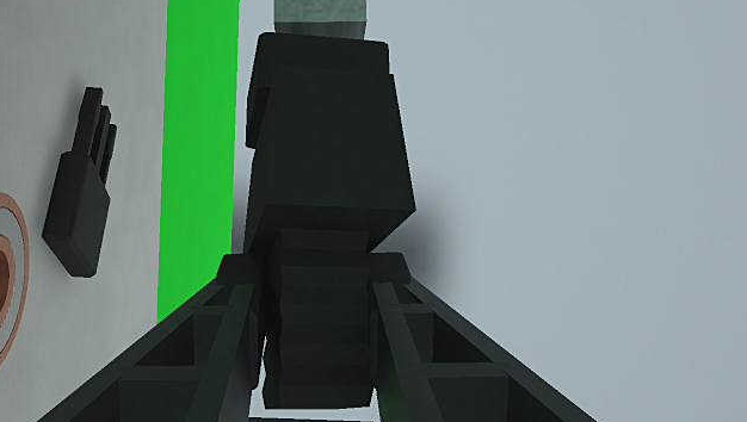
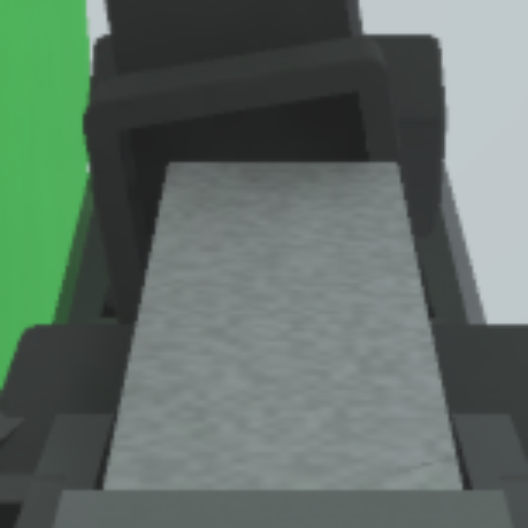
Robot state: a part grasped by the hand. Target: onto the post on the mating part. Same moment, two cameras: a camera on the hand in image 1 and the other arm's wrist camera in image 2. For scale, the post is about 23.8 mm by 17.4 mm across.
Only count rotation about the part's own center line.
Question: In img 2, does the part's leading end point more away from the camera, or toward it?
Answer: Toward

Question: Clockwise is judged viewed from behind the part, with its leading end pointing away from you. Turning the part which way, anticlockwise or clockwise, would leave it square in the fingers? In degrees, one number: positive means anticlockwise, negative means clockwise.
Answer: 9.4

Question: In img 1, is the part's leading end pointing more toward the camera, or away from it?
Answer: Away

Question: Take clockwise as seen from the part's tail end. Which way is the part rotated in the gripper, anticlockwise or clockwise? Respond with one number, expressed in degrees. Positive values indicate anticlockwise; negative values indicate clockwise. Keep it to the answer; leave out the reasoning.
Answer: -9.4

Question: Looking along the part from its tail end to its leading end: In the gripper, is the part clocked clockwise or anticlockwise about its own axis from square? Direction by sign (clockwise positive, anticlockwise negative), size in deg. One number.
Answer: 9.4

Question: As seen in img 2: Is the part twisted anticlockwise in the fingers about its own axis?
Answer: Yes
